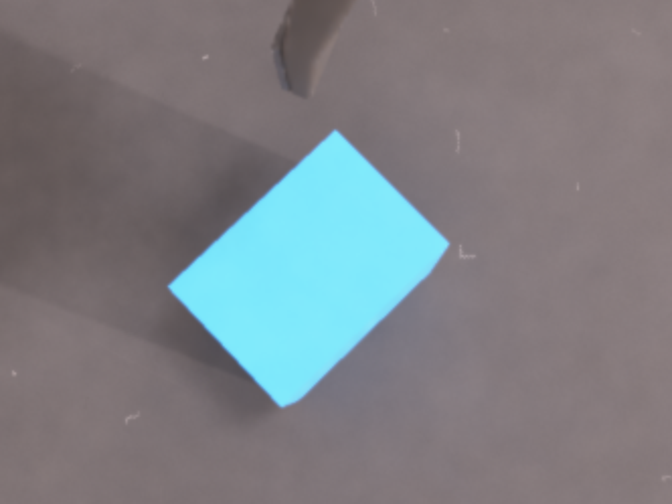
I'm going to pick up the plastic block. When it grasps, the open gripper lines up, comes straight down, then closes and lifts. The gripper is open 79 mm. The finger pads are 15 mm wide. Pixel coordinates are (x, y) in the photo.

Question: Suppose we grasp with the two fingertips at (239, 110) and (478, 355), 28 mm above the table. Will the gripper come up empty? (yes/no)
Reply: no
